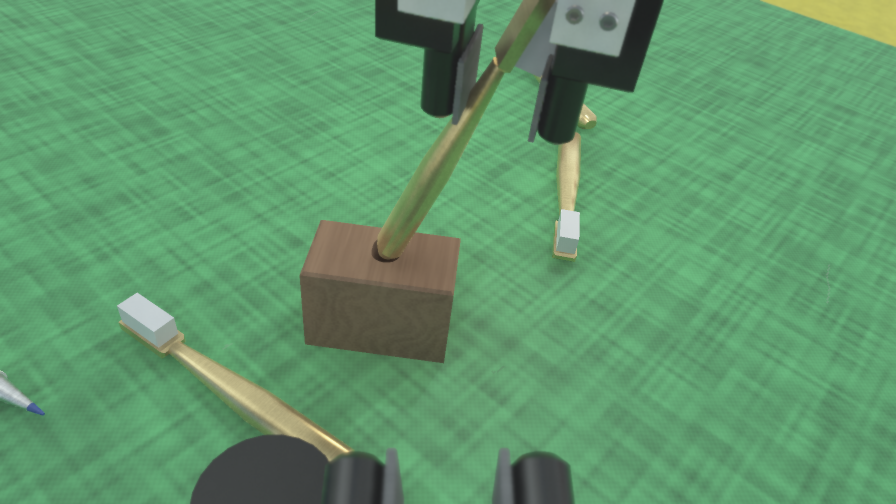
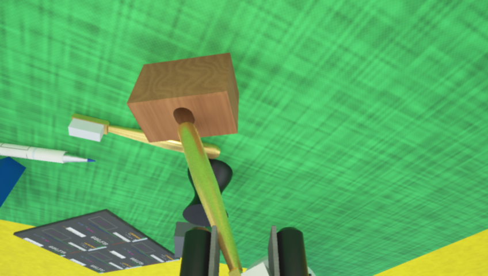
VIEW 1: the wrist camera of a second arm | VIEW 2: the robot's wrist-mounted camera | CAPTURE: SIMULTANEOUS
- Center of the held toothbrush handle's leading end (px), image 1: [385, 251]
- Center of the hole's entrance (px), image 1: [386, 249]
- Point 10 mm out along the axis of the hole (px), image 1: [387, 229]
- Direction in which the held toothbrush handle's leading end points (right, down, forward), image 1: [-0.44, 0.63, 0.64]
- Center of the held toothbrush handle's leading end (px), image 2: [185, 126]
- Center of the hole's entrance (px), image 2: [184, 117]
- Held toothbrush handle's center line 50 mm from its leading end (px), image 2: [209, 195]
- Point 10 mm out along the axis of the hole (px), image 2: [181, 129]
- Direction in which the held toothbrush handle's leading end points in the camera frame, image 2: [-0.35, -0.65, 0.67]
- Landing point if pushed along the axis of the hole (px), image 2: [186, 122]
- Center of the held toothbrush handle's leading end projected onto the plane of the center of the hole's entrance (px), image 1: [385, 257]
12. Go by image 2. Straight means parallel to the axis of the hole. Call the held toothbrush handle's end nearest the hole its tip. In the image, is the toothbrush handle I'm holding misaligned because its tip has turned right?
No
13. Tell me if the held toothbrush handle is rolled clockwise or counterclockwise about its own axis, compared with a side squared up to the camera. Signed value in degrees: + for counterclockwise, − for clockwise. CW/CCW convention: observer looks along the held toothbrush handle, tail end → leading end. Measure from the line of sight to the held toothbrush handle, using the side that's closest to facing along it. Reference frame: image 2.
11.7
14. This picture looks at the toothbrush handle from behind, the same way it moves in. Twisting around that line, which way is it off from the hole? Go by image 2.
Counterclockwise.
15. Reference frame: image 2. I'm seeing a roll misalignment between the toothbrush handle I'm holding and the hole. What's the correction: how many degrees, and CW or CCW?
8.8° CW
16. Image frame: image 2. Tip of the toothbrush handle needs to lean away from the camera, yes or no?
No
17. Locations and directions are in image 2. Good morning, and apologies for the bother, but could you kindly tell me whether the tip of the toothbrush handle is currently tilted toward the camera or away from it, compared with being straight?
Away
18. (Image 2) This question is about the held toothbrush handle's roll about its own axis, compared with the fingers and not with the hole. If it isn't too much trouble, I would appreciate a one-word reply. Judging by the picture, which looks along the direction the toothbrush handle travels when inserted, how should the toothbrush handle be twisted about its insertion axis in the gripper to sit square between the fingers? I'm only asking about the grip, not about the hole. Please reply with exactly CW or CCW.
CW
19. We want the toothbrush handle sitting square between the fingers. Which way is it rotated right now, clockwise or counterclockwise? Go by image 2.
Right now it's rotated counterclockwise, by 18.3°.
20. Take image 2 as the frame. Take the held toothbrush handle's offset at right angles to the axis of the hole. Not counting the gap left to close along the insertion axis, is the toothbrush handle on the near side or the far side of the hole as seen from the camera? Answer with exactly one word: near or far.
far
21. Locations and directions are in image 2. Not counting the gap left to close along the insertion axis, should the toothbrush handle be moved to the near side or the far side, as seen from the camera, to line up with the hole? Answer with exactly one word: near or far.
near
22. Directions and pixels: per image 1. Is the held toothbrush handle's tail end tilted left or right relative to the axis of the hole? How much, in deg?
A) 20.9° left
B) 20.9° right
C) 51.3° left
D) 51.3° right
B
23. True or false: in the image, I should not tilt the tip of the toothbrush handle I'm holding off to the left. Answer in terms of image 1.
True
